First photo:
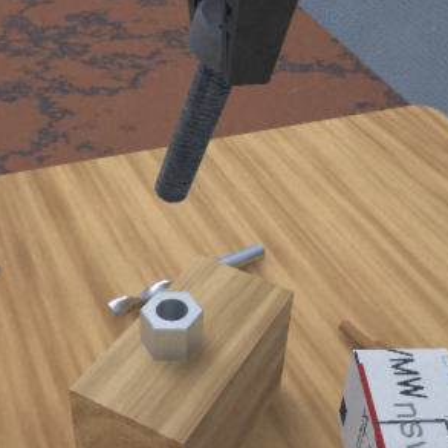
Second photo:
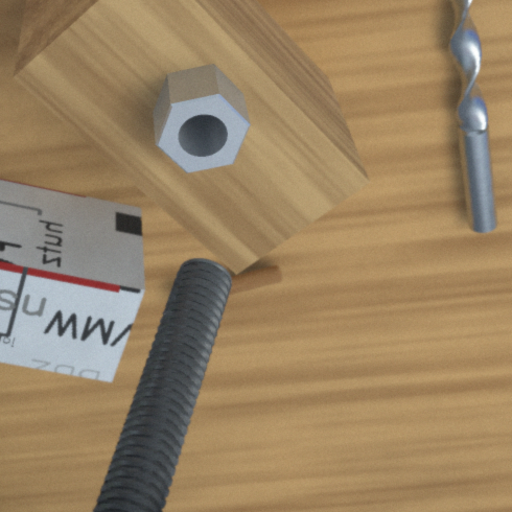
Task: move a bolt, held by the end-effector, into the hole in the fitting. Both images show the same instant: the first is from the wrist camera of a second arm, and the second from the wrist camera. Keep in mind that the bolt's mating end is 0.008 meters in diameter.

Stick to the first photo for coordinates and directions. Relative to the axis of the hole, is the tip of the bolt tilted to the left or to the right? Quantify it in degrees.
13.9° left
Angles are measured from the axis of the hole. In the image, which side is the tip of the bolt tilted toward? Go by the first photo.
Left
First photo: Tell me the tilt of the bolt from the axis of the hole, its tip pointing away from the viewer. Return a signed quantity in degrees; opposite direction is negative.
15.3
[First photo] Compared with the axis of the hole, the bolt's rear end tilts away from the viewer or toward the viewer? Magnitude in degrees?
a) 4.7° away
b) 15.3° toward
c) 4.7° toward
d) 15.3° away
b
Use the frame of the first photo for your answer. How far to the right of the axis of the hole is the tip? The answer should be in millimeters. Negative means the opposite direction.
-0.7
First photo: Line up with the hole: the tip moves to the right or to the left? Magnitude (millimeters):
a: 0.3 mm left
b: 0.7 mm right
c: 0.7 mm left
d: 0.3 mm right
b
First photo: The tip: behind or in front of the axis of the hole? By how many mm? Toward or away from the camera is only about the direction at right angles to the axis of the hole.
3.2 mm in front
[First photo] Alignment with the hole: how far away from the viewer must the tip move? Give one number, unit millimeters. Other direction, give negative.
3.2
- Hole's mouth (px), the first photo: (171, 309)
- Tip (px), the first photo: (170, 191)
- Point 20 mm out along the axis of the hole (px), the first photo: (172, 251)
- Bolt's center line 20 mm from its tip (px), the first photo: (193, 131)
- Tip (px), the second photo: (205, 275)
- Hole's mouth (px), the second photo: (202, 135)
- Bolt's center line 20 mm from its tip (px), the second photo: (168, 389)
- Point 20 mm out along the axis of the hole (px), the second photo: (212, 200)
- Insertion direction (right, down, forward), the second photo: [0.00, -0.57, 0.82]
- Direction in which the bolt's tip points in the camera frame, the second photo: [0.31, -0.68, 0.67]
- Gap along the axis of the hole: 40.6 mm
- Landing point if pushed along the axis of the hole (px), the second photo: (186, 129)
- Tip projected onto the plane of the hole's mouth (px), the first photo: (169, 318)
